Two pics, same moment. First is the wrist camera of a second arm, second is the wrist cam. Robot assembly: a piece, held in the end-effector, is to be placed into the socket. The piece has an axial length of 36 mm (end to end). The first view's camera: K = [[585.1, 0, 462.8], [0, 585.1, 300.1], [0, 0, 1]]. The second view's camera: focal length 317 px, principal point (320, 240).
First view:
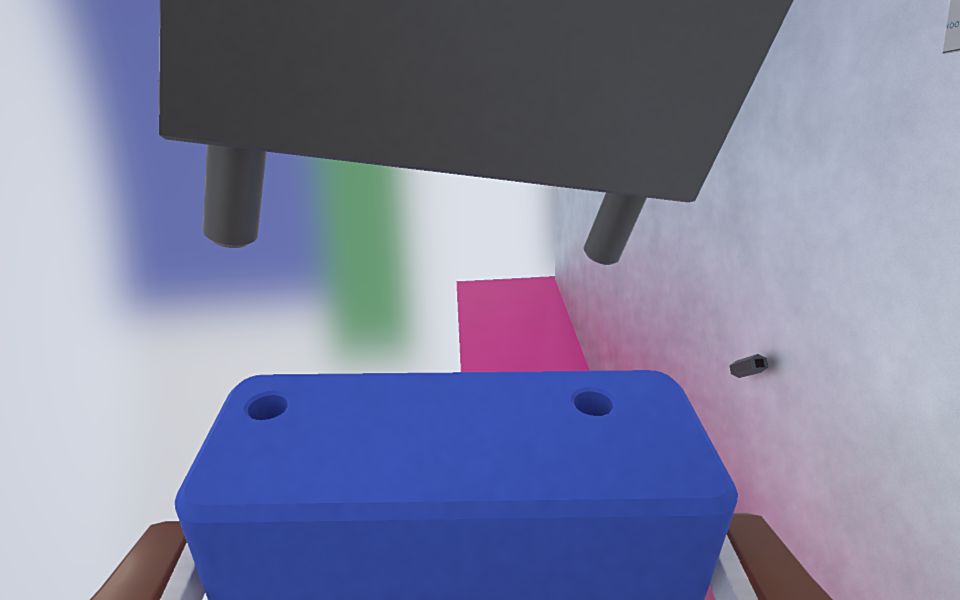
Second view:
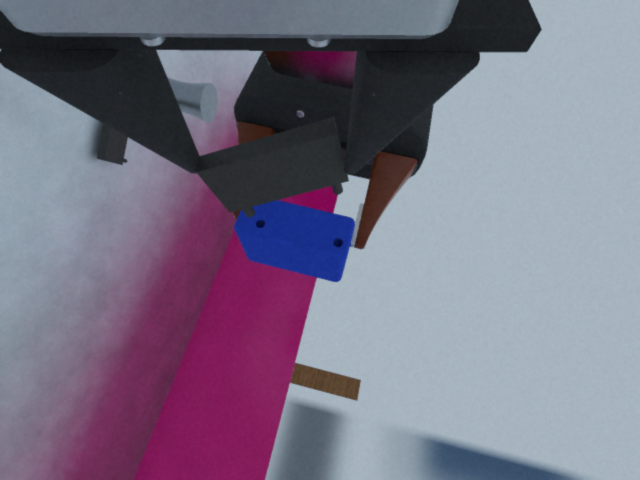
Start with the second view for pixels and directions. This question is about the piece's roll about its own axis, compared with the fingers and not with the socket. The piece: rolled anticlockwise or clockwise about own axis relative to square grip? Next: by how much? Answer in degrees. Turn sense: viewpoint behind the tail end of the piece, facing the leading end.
anticlockwise, 8°
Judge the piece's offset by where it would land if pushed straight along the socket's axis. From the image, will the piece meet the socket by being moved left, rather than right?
No
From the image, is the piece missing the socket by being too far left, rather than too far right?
Yes
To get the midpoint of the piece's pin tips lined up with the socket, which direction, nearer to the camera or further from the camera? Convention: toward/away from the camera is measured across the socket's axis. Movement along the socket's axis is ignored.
nearer
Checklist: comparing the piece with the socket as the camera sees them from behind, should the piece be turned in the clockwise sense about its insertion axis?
Yes
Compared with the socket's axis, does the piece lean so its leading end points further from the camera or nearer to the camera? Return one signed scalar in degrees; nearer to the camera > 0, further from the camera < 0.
6
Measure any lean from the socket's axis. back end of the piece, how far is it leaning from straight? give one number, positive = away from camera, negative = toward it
+6°
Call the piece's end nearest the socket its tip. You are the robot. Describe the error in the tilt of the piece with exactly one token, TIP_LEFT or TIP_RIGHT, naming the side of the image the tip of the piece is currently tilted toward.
TIP_RIGHT
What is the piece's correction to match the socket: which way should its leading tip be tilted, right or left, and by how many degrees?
Left, 14 degrees
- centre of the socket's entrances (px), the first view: (430, 403)
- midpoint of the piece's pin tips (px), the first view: (444, 250)
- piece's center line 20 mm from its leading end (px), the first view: (500, 50)
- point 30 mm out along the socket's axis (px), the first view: (422, 175)
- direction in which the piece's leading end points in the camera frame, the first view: [-0.26, 0.84, 0.48]
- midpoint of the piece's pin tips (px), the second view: (294, 203)
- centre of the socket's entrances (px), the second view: (298, 232)
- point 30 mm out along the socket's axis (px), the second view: (296, 200)
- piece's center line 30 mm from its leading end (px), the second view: (270, 156)
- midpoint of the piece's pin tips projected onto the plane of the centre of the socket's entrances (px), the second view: (296, 227)
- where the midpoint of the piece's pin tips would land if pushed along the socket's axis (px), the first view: (447, 417)
